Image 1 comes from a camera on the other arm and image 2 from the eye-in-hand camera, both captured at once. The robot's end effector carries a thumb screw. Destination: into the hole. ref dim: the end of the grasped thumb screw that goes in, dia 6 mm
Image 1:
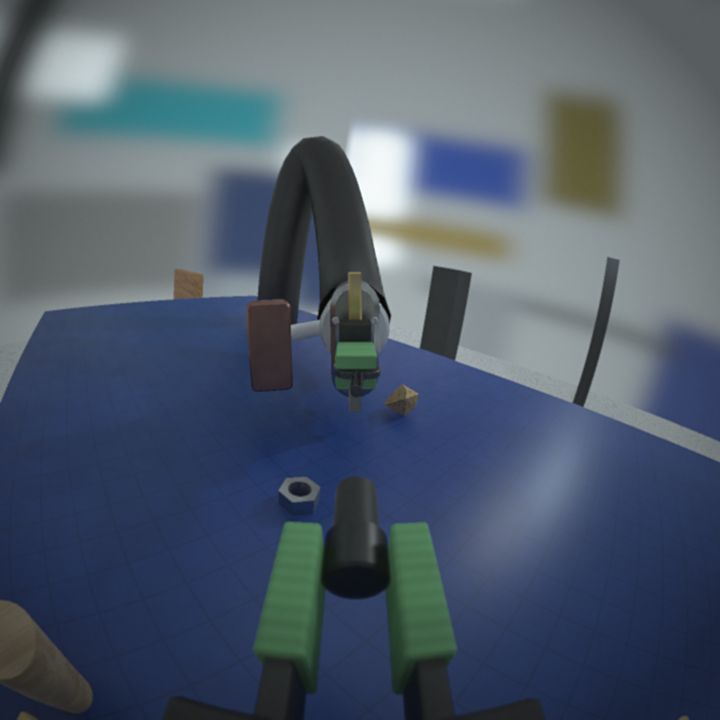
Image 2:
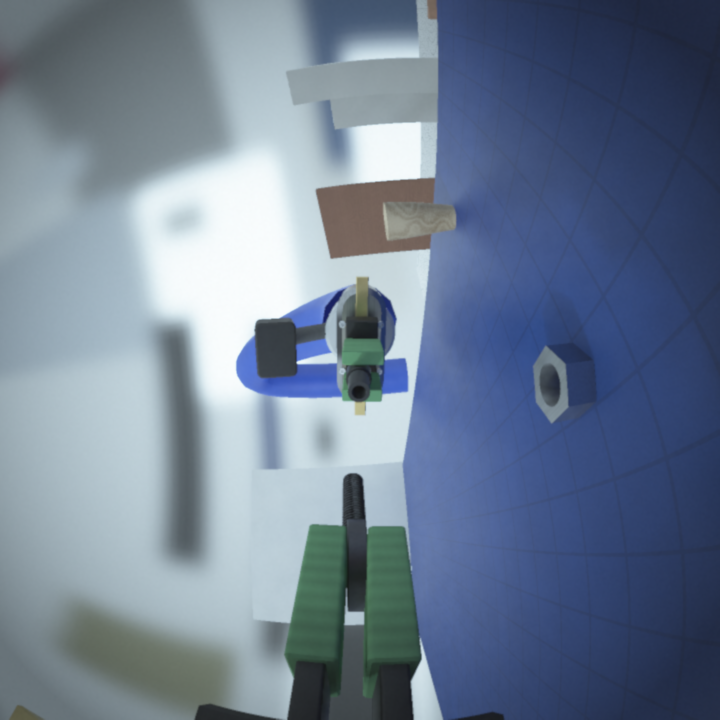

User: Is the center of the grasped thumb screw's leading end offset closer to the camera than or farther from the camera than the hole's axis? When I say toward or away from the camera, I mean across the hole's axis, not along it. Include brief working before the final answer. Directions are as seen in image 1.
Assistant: Image 1: tip at (356, 391), hole at (356, 492)
Image 2: tip at (353, 480), hole at (358, 392)
Let g be the gap along the axis, d the offset away from image 1's camera, and s the offset to the right in image 1
s ≈ 0.0 mm
In image 1 it looks 43.8 mm out along the axis: 0.63 g - 0.78 d = 43.8
In image 2 it looks -2.1 mm across the axis (right is positive): 1.0 d - 0.03 s = -2.1
Solving: g = 66.9 mm, d = -2.1 mm
Final answer: closer
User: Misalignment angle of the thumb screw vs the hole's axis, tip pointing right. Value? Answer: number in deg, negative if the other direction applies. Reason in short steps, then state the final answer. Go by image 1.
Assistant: Tip at (356, 391)
30 mm back along its center line: (357, 372)
If it were straight, that would be at (356, 370)
The difference has a component of 1.3 px right
At about 1.89 px/mm, that's 1.3 / 1.89 = 0.7 mm
Its back end leans asin(0.7 / 30) = 1° that way, so its tip points left
Final answer: -1
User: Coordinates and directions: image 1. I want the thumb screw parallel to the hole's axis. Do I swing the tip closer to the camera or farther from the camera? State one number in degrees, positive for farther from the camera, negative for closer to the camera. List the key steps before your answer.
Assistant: Tip at (356, 391)
30 mm back along its center line: (357, 372)
If it were straight, that would be at (356, 370)
The difference has a component of 1.5 px farther from the camera
At about 1.8 px/mm, that's 1.5 / 1.8 = 0.8 mm
Its back end leans asin(0.8 / 30) = 2° that way, so its tip points closer to the camera
Final answer: 2
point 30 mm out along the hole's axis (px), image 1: (356, 436)
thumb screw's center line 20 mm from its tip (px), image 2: (354, 531)
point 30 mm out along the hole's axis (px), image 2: (359, 421)
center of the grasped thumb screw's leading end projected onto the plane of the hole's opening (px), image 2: (354, 392)
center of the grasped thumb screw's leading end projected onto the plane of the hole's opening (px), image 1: (356, 485)
